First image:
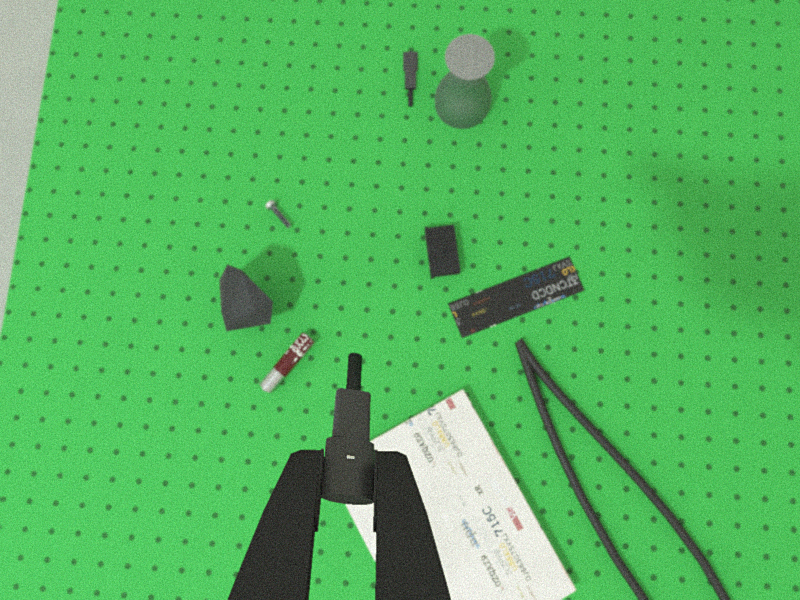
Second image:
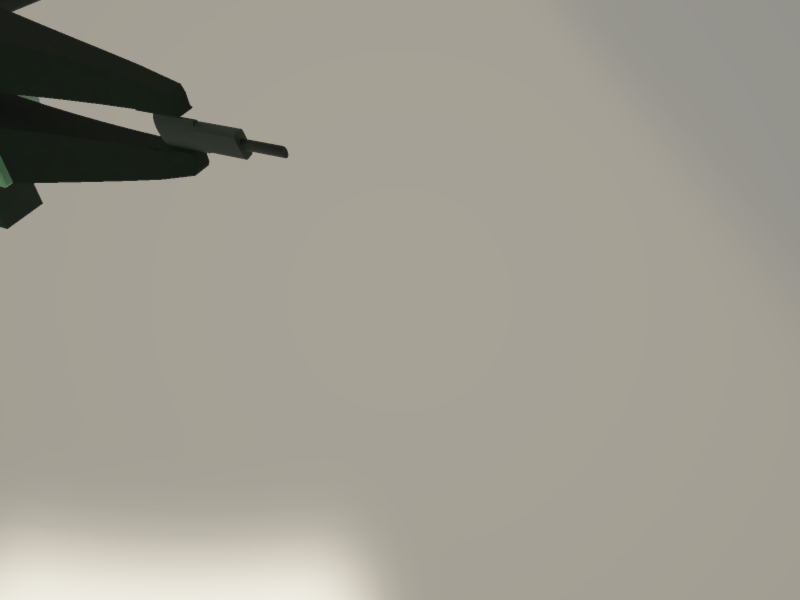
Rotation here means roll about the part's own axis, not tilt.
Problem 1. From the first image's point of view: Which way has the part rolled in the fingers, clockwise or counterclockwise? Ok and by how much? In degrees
clockwise, 10°
